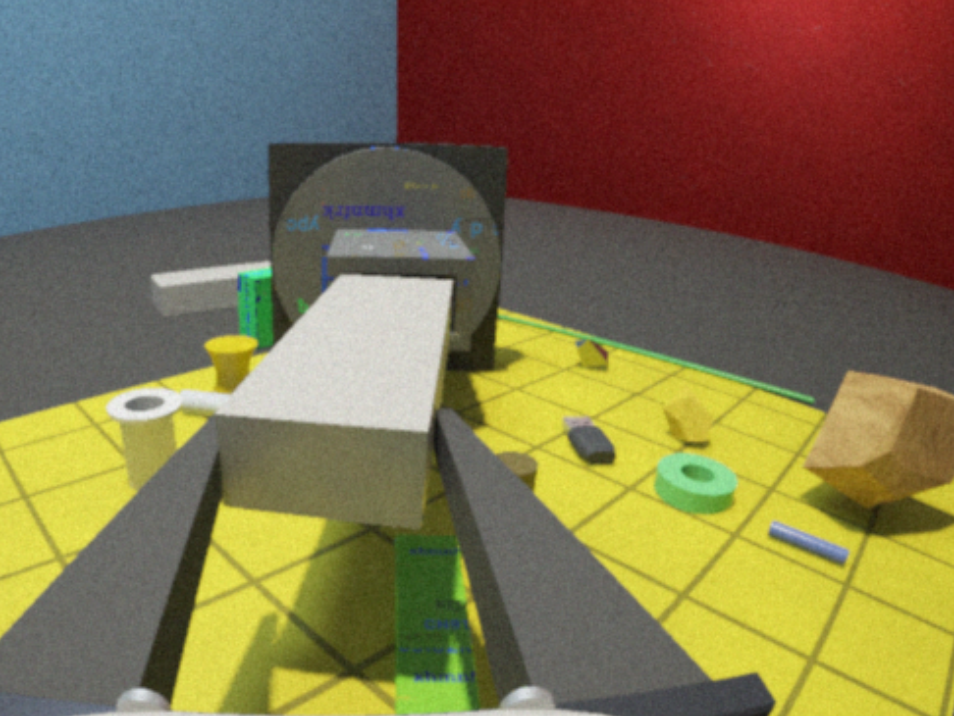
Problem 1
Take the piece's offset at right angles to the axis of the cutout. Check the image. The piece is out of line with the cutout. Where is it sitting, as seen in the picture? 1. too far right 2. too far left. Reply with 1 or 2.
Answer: 2
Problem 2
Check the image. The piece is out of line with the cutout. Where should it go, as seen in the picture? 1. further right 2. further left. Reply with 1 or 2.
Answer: 1
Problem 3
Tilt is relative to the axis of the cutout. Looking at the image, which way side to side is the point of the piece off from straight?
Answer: Right
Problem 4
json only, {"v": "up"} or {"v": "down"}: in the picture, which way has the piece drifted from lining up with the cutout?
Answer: {"v": "up"}
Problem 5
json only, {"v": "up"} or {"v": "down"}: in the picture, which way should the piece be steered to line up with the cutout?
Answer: {"v": "down"}
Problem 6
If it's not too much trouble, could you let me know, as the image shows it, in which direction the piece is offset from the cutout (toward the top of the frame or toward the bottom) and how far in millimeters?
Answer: Toward the top of the frame, 2.5 mm
